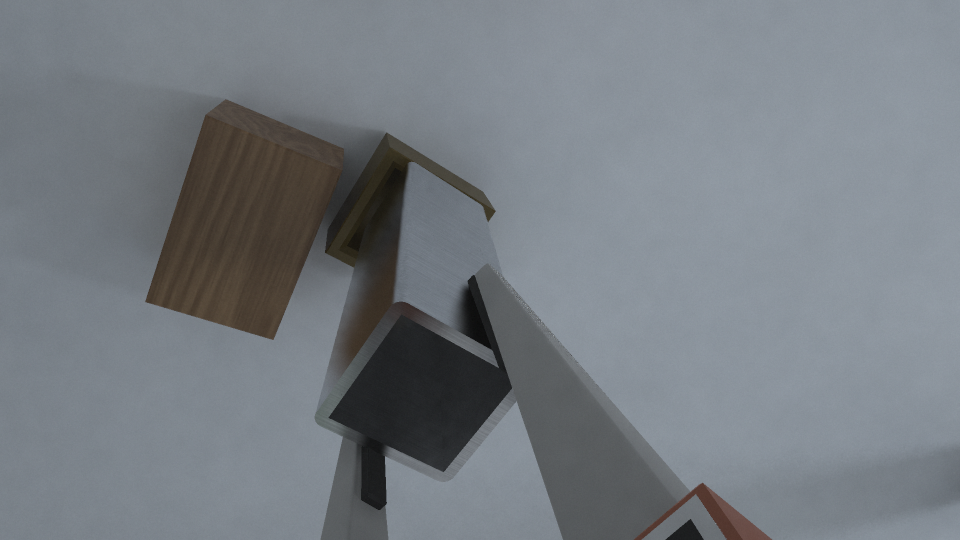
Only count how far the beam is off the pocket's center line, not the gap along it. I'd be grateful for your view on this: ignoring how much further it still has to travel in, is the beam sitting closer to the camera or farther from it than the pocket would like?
closer
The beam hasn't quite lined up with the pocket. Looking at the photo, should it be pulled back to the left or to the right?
It should be pulled back to the left.
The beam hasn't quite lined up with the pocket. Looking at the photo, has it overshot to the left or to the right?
It has overshot to the right.
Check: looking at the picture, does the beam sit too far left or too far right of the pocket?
Too far right
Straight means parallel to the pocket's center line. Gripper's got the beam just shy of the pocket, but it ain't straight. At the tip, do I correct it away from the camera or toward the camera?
Toward
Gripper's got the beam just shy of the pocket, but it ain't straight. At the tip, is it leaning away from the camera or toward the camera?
Away
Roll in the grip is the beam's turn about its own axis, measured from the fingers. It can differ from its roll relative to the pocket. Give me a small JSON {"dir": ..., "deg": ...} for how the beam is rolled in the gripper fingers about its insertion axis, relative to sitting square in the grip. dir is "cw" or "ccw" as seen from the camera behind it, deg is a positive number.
{"dir": "ccw", "deg": 10}
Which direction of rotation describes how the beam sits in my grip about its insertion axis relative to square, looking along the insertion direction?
Counterclockwise
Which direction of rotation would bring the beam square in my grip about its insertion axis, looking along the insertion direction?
Clockwise
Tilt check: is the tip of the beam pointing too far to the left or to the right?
right
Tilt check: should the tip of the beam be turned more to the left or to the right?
left
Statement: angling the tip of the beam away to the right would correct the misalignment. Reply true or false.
false
